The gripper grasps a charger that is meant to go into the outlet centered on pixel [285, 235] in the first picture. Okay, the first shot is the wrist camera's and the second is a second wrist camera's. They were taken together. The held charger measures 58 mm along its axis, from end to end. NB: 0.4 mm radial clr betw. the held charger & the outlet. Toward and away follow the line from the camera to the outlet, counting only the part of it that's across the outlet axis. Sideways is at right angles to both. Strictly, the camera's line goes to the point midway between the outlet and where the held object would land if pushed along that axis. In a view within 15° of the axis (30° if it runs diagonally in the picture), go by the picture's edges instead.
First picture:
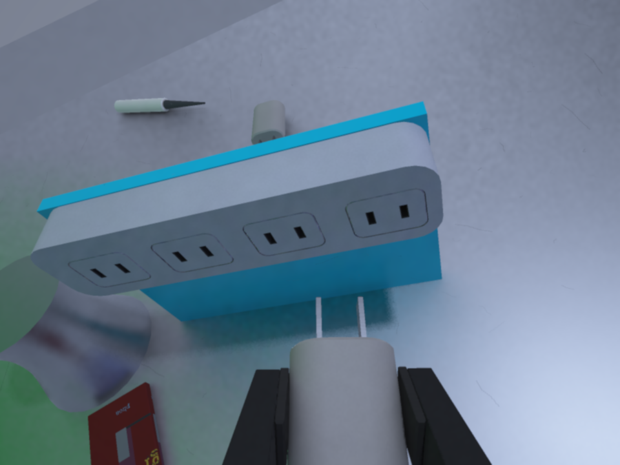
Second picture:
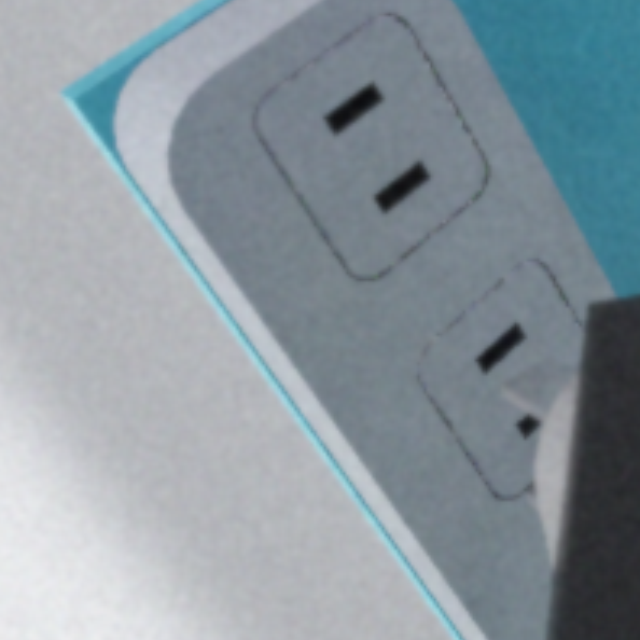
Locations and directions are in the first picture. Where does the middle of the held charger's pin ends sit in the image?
(338, 300)
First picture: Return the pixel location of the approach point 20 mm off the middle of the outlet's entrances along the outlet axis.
(284, 278)
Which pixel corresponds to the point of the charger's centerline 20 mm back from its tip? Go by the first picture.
(342, 365)
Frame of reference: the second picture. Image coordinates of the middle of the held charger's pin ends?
(537, 428)
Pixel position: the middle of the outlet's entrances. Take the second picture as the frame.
(521, 381)
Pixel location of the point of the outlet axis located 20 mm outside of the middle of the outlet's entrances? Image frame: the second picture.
(603, 432)
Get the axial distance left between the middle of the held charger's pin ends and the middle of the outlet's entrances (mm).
39.0 mm
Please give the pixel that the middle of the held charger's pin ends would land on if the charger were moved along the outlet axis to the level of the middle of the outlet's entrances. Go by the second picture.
(375, 319)
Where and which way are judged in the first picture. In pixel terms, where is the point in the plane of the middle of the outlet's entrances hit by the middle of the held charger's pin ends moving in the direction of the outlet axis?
(331, 205)
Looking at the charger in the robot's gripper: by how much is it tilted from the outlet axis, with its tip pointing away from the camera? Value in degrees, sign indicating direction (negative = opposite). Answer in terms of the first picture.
-1
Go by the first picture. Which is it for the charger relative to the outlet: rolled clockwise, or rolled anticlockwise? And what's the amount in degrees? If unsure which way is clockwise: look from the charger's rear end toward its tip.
Clockwise, 16°
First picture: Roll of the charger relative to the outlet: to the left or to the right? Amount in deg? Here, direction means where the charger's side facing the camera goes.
Right, 16°
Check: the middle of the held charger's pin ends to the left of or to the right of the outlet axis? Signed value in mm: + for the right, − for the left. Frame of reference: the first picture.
+18.3
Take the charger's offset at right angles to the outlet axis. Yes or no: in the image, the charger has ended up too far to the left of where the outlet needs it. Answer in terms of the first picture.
No
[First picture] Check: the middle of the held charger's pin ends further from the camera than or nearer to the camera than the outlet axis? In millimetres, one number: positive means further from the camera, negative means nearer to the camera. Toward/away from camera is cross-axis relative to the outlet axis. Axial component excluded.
-17.9
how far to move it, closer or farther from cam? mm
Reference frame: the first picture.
farther, 17.9 mm
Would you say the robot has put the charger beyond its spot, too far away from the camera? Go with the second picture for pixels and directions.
No
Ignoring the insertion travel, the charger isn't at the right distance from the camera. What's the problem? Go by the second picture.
It's too close to the camera.
